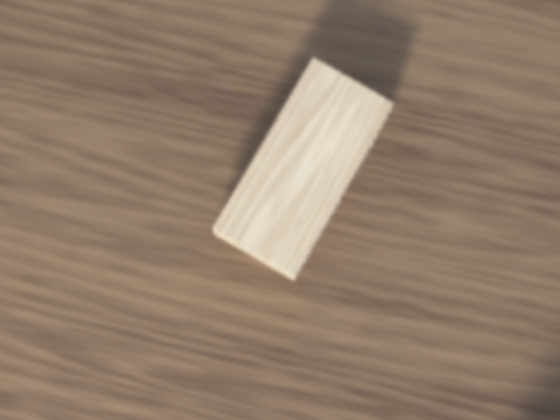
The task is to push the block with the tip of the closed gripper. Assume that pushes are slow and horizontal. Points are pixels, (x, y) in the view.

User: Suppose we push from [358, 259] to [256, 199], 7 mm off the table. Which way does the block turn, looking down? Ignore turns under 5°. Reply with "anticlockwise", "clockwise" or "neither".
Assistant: clockwise
